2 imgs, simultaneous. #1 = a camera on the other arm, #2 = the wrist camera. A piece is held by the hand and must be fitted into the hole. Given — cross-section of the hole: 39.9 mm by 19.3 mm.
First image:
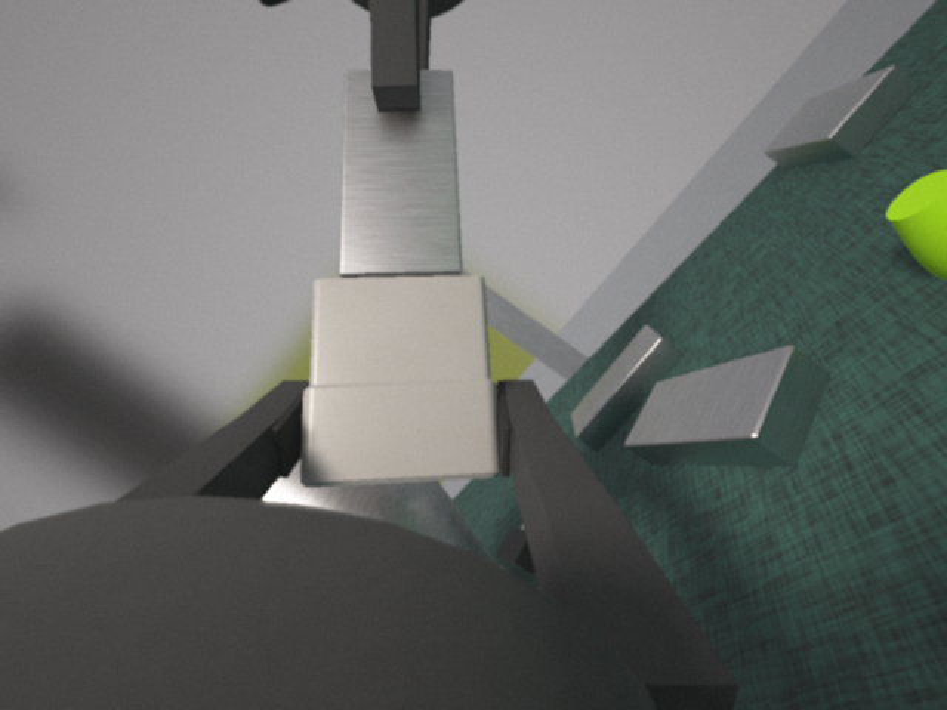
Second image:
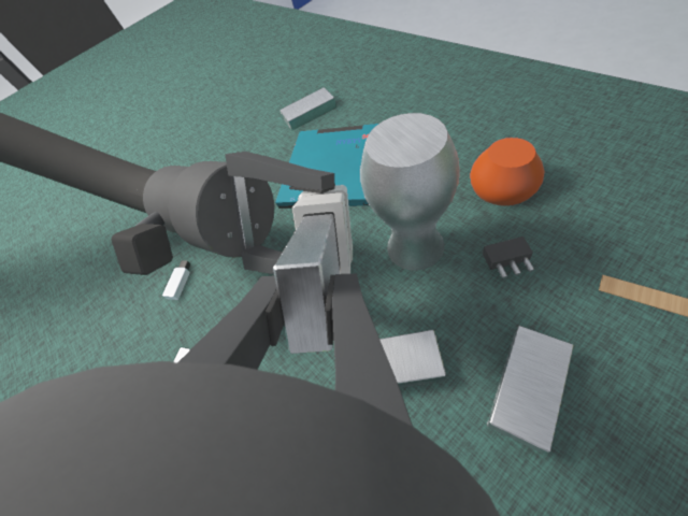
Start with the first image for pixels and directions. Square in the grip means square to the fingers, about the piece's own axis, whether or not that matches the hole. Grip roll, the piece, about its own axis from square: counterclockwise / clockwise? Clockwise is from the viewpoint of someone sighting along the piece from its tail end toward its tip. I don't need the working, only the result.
counterclockwise
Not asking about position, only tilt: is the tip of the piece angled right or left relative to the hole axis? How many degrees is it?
0 degrees
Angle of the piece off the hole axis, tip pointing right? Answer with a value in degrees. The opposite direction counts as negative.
0
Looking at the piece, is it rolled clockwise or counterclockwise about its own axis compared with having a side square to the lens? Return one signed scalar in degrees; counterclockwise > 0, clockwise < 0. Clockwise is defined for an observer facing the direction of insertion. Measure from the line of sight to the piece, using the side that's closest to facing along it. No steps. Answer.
-4
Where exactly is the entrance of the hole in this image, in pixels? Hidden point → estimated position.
(404, 295)
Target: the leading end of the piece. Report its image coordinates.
(403, 285)
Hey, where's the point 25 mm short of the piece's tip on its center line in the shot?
(402, 218)
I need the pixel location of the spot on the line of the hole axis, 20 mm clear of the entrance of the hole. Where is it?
(403, 240)
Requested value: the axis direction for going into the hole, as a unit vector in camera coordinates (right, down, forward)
[0.05, 0.97, -0.25]
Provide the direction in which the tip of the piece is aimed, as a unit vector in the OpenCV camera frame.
[0.05, 0.97, -0.25]
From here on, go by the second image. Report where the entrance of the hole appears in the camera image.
(322, 244)
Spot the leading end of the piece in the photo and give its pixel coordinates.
(322, 245)
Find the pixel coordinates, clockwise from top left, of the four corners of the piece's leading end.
(304, 217), (331, 215), (338, 272), (312, 274)
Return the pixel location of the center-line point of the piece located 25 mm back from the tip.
(318, 260)
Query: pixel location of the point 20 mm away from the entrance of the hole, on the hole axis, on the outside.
(319, 255)
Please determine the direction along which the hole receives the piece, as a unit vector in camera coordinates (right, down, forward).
[0.02, -0.35, 0.94]
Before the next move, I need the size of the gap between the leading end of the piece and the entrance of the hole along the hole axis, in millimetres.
3.5
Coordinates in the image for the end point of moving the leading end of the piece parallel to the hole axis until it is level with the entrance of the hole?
(322, 244)
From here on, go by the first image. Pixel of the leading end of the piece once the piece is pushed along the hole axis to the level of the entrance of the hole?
(403, 295)
